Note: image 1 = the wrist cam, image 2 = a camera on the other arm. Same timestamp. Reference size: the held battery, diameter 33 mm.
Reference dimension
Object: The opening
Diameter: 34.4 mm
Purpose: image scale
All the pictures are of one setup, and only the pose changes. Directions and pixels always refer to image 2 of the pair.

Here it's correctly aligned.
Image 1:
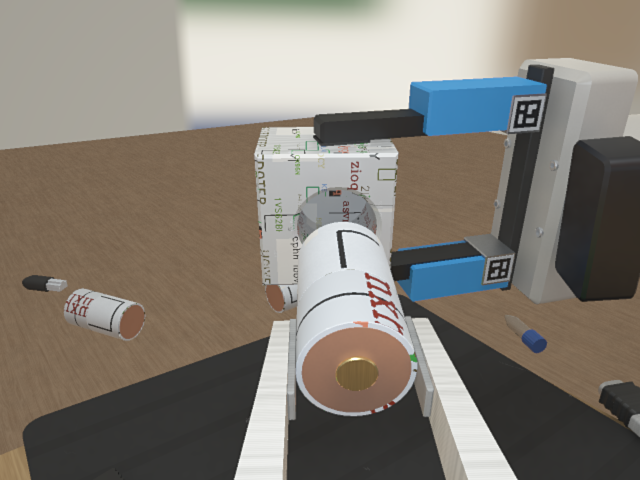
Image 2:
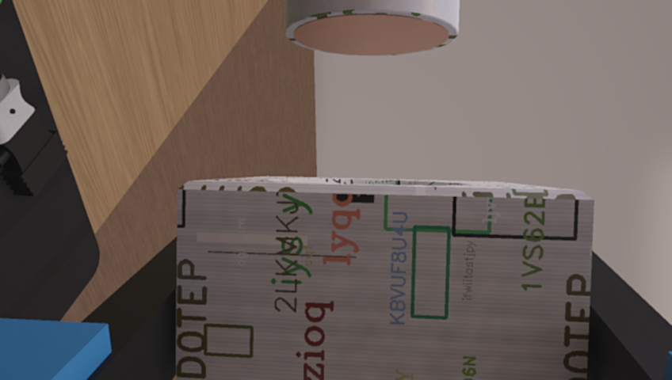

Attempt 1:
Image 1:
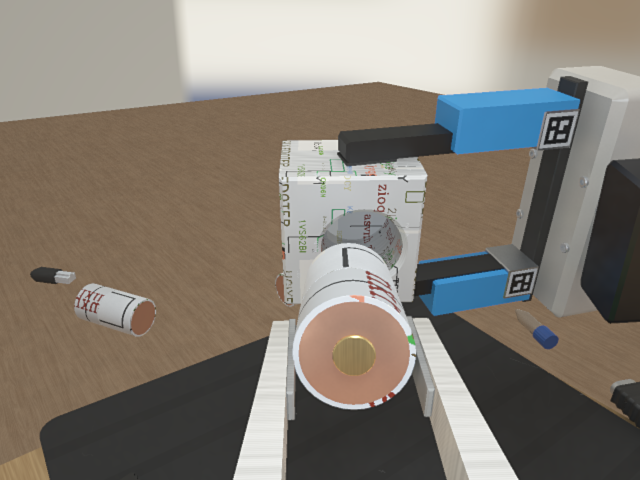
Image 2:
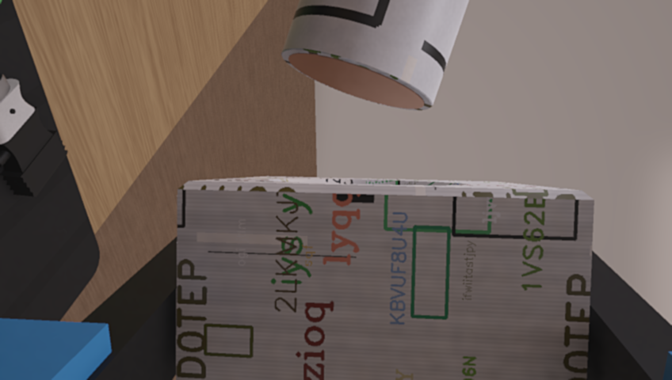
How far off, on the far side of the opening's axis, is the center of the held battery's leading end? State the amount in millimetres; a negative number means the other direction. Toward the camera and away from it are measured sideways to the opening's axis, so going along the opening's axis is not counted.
7

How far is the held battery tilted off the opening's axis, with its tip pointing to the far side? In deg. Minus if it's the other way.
-3
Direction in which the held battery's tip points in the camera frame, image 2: [-0.33, 0.95, 0.01]

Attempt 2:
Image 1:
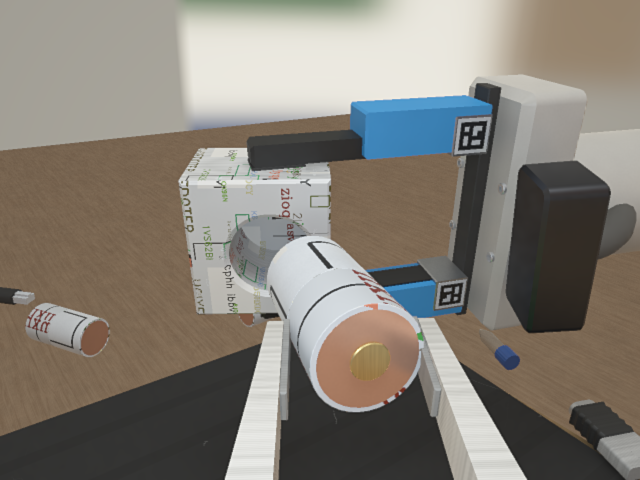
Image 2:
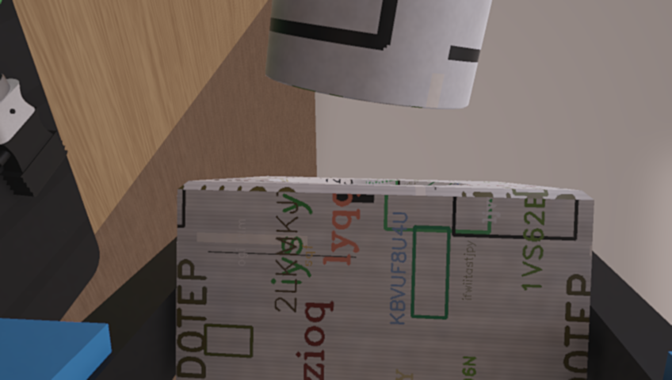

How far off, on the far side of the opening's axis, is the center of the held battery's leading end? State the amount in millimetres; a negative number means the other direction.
-15

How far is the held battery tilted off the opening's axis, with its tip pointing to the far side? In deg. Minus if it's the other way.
15
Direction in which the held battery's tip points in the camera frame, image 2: [-0.14, 0.94, 0.31]

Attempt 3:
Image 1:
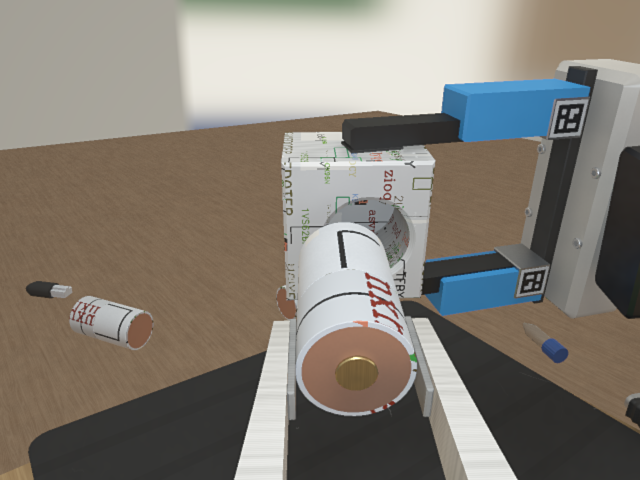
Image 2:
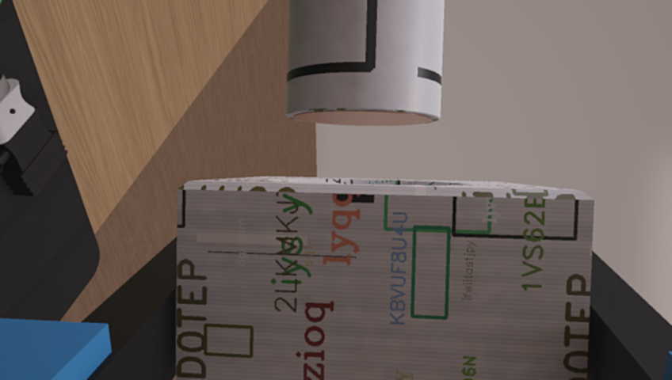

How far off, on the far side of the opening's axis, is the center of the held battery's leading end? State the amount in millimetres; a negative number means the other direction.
11

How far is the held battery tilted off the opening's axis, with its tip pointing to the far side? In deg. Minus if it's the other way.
0
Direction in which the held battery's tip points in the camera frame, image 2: [-0.03, 1.00, 0.04]

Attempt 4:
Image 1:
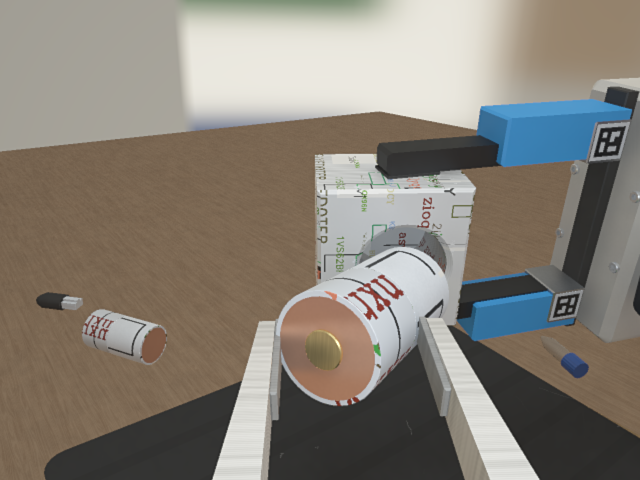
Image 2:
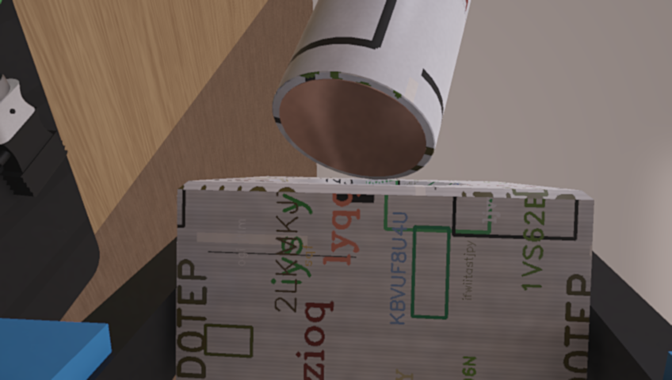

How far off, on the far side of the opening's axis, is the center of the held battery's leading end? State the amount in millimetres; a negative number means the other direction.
1

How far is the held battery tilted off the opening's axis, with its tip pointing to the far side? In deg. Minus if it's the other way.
-32
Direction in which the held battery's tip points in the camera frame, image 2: [-0.28, 0.83, -0.47]

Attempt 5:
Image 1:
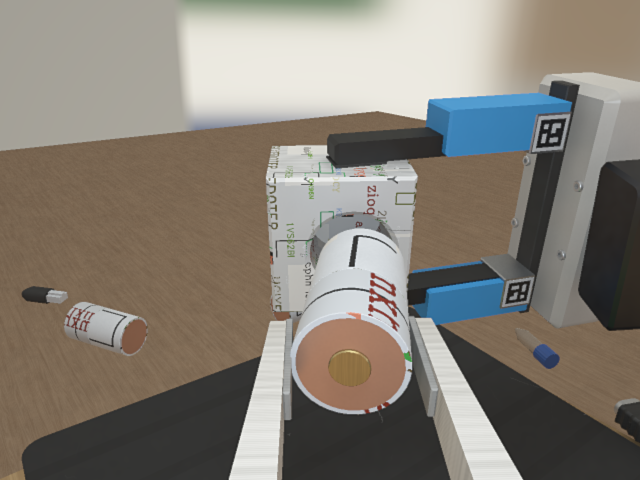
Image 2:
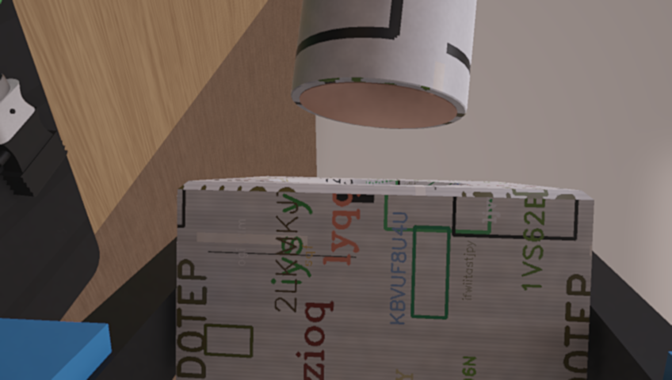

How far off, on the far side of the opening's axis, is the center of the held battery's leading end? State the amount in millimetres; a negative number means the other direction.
-2

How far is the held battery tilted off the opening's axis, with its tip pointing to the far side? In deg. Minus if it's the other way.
-9
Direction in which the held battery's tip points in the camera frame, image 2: [-0.11, 0.99, -0.10]
